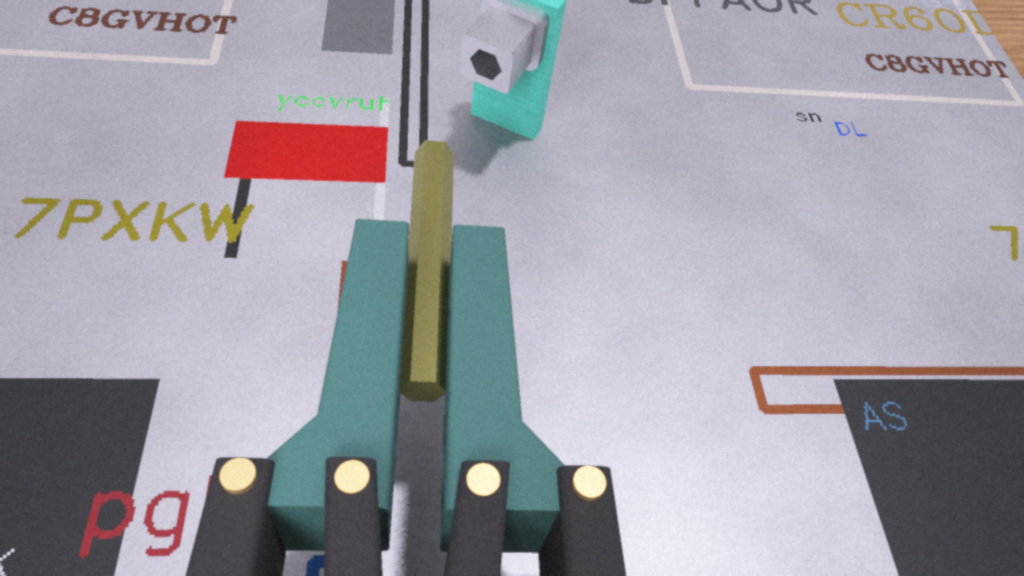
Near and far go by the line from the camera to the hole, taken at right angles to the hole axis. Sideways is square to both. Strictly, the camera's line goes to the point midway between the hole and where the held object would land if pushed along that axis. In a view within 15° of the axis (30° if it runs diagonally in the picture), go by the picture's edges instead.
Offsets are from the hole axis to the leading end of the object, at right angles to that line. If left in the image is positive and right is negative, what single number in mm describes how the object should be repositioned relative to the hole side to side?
+3.3 mm
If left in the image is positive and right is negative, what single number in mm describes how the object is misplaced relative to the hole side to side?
-3.3 mm
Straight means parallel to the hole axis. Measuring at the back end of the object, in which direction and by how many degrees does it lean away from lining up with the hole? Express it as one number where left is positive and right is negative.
-23°
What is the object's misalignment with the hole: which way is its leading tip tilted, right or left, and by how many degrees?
Left, 23 degrees
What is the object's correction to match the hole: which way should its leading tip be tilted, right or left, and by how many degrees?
Right, 23 degrees
